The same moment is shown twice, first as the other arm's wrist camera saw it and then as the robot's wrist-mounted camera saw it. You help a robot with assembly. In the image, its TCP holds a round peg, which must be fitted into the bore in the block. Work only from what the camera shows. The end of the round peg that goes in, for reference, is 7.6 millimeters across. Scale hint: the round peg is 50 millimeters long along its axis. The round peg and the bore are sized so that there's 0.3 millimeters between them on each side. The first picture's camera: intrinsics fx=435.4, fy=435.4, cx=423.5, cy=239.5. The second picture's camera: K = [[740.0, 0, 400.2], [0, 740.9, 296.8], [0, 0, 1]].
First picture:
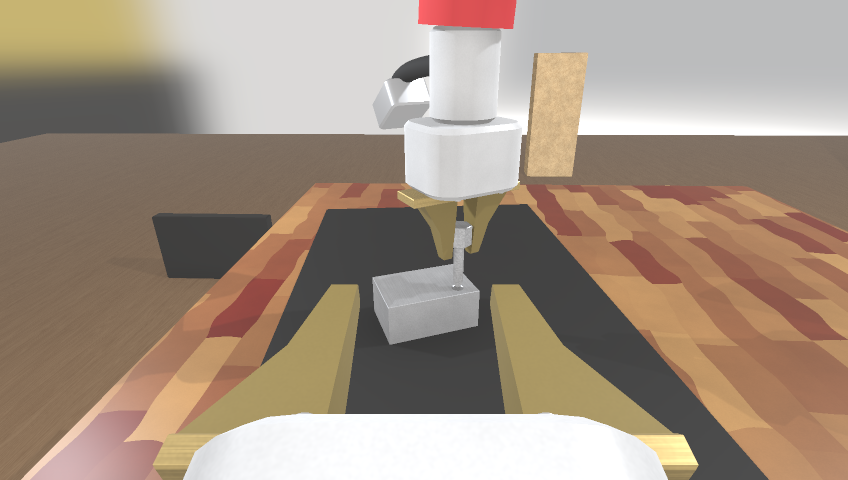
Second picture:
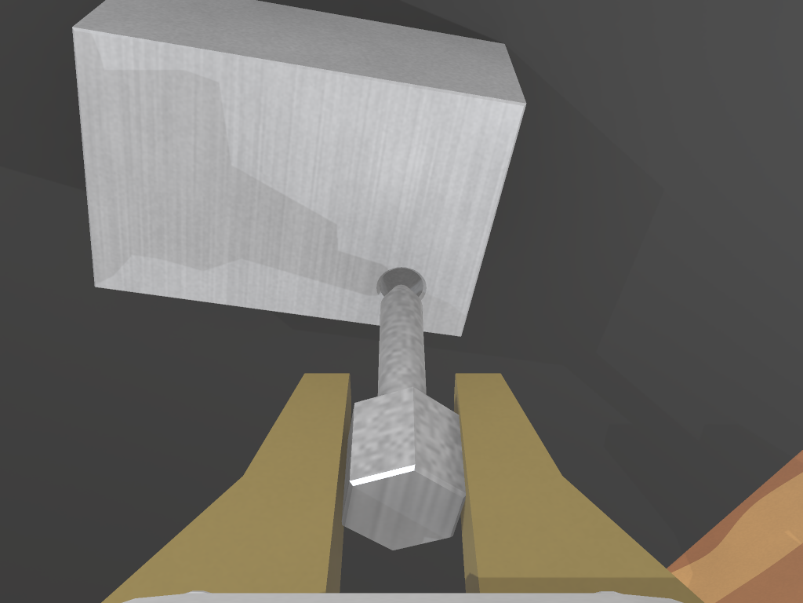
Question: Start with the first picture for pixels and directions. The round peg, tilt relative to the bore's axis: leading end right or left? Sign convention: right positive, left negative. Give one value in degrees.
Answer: -0.4
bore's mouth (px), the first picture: (457, 287)
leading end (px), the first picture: (457, 286)
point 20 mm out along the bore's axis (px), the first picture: (458, 264)
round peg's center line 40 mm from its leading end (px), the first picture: (459, 237)
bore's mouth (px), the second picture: (401, 288)
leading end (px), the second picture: (401, 292)
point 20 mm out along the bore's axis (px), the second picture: (401, 357)
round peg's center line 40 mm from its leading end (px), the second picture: (402, 455)
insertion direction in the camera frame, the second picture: [0.00, -0.59, 0.81]
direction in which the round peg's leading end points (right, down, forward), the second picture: [0.00, -0.59, 0.81]
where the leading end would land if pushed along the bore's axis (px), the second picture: (401, 287)
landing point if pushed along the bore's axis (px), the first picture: (457, 287)
